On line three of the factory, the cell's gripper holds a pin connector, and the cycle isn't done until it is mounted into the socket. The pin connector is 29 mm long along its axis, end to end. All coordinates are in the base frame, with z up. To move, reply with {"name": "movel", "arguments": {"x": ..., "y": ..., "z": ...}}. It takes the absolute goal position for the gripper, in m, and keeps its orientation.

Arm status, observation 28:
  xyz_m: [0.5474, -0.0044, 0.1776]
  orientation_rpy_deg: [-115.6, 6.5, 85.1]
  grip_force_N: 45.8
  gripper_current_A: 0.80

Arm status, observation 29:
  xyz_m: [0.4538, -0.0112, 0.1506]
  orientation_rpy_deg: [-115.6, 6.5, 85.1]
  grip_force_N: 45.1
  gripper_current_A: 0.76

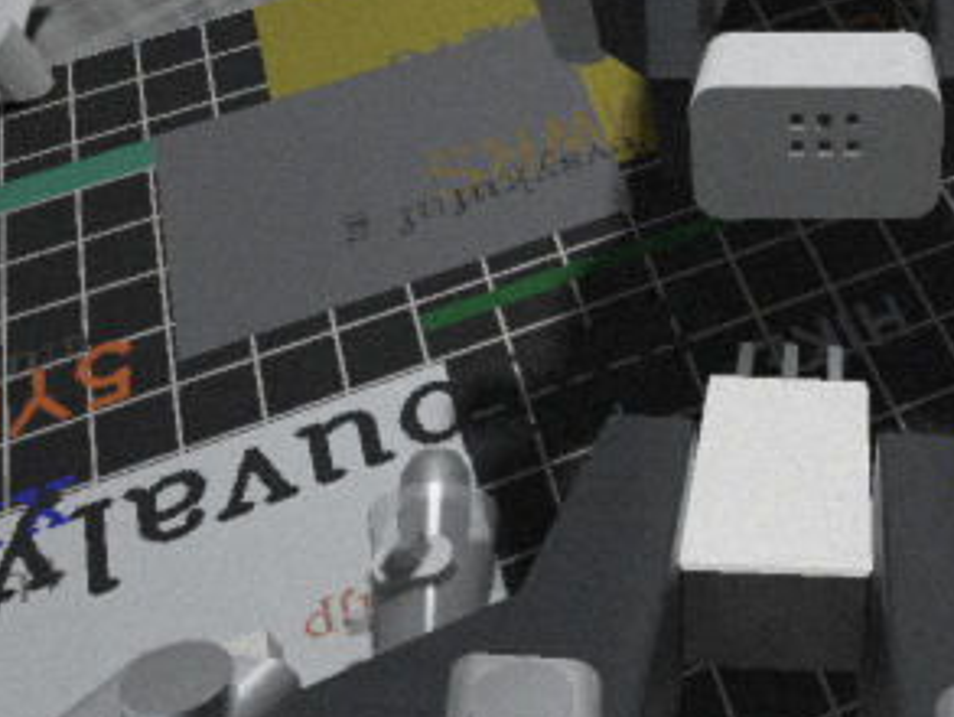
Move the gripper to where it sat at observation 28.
{"name": "movel", "arguments": {"x": 0.5474, "y": -0.0044, "z": 0.1776}}
